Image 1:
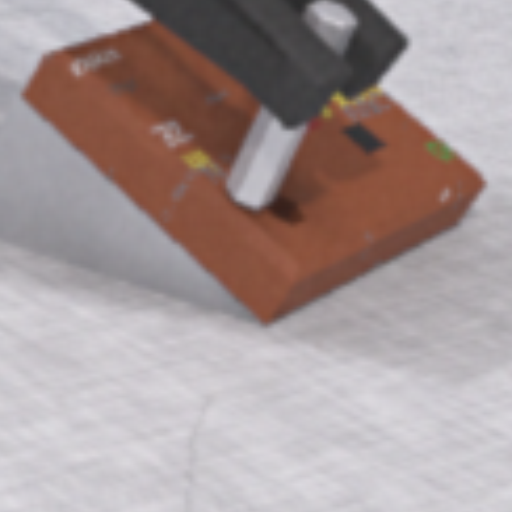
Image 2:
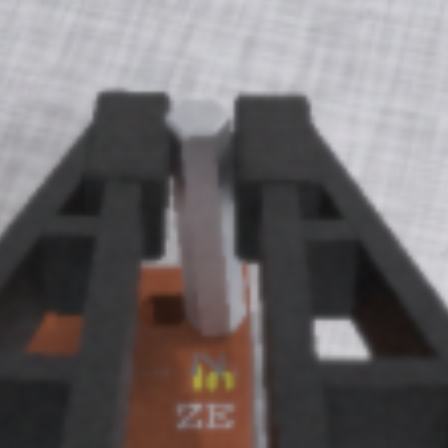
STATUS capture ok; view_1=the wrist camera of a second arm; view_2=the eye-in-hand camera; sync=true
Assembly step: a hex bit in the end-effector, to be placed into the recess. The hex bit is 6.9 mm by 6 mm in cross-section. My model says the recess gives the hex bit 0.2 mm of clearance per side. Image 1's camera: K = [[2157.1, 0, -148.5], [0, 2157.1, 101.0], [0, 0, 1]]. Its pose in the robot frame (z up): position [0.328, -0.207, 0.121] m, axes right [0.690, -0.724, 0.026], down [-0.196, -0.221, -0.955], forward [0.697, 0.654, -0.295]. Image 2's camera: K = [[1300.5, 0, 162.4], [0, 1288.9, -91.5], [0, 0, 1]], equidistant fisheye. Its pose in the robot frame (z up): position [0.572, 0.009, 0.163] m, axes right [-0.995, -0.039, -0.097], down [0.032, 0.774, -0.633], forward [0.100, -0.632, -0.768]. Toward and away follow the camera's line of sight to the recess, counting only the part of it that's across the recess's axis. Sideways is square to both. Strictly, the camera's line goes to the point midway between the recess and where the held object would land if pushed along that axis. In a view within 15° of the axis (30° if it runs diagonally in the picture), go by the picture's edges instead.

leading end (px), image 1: (246, 195)
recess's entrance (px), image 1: (283, 208)
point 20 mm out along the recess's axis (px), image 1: (352, 107)
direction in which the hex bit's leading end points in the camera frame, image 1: [-0.29, 0.82, 0.50]
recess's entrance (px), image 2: (164, 309)
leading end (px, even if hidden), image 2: (216, 318)
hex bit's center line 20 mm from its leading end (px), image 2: (205, 197)
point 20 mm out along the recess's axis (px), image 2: (150, 177)
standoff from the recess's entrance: 1.4 mm
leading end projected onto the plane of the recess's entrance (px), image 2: (217, 327)
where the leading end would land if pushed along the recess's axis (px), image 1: (242, 202)
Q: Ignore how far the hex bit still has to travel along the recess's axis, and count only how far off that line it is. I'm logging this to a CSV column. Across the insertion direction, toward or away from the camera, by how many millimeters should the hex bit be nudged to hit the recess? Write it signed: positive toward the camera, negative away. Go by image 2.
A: -4.2
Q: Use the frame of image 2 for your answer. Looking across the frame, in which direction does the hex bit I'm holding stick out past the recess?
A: To the right.
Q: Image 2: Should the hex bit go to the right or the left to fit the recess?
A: It should go to the left.
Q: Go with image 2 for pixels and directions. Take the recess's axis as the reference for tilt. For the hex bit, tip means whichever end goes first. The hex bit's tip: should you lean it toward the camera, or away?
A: toward
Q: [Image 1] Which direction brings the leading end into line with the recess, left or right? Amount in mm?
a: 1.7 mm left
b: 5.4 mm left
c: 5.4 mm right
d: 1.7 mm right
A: c
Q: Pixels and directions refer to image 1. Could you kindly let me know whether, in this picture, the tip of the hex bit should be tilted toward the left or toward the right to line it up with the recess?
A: The tip should be tilted toward the left.
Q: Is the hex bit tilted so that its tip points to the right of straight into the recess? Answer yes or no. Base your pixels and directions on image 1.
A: yes
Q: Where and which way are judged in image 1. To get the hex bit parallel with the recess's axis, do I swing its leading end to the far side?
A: yes
